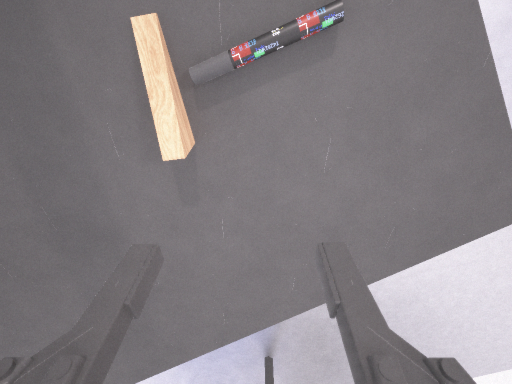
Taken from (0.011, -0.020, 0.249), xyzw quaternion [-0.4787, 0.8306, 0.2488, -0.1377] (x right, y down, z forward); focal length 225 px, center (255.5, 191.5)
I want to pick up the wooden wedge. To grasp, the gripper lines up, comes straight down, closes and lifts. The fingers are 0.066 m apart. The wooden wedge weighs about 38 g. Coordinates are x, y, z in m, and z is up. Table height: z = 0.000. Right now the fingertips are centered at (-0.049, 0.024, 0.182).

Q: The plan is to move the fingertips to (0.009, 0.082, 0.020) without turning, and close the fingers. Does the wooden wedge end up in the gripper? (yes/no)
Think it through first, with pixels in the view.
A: Open fingertips: (136, 111) and (202, 109)
Their height above the table: 0.020 m
Way in: clear.
The fingers overlap it by 0.011 m from their tips.
Width at the pads: 0.023 m
Once gripped, the pads press on it about 5° from head-on.
Weight: about 38 g
Center of mass: (169, 109), 0.001 m horizontally from the middle of where it's gripped
The pads can hold that.
Answer: yes

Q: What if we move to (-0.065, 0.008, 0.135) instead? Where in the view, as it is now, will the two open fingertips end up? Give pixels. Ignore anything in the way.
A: (227, 200) and (333, 199)
